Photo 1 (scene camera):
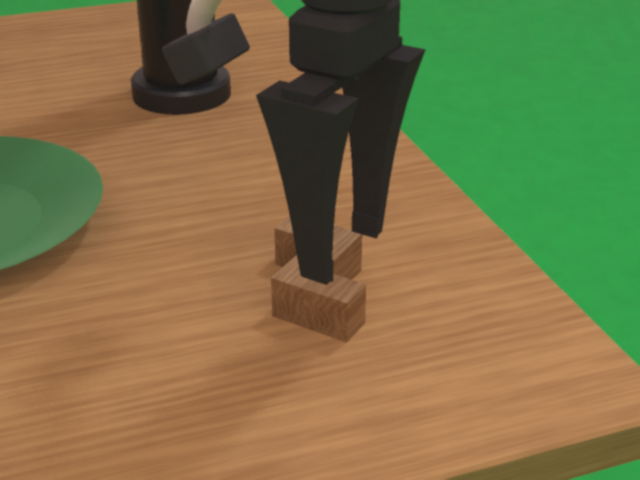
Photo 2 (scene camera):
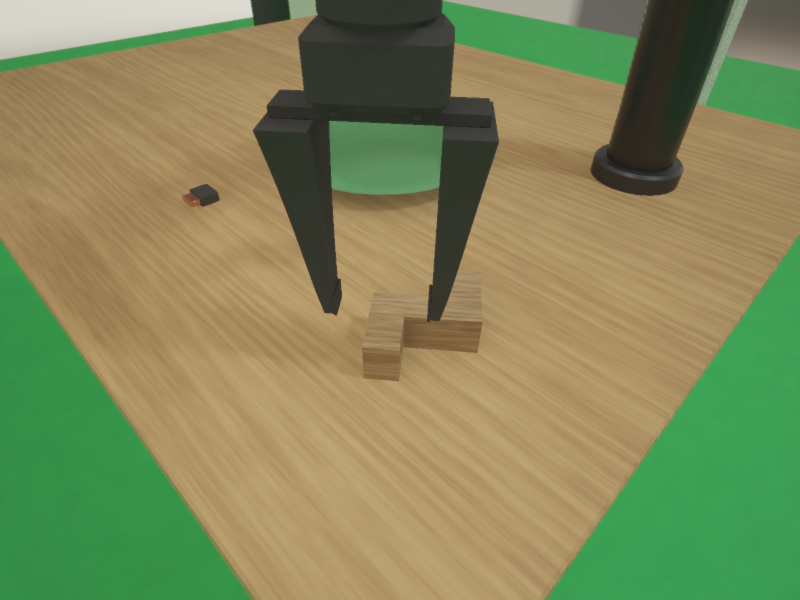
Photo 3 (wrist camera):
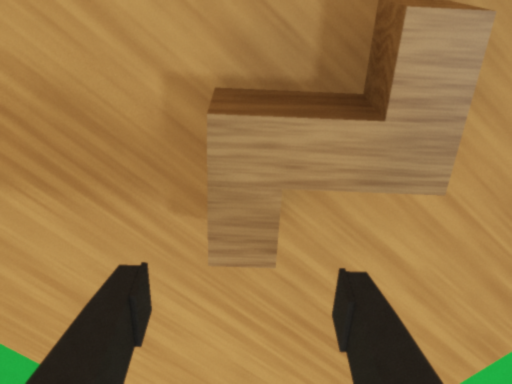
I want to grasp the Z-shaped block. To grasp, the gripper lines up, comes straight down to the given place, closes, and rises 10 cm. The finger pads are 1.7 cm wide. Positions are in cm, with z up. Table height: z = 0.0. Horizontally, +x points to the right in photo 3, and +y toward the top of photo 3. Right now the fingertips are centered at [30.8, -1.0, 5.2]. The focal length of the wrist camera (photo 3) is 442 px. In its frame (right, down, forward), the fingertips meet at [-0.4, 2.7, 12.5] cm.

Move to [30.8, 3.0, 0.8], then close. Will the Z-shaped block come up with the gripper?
No

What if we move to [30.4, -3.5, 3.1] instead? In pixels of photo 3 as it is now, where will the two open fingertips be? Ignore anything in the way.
[160, 302] and [309, 307]

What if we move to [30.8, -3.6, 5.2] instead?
[159, 352] and [327, 357]

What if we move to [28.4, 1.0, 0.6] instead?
[101, 154] and [250, 159]

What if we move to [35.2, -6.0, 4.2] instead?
[297, 376] and [443, 380]

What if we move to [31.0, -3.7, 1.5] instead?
[184, 278] and [320, 282]
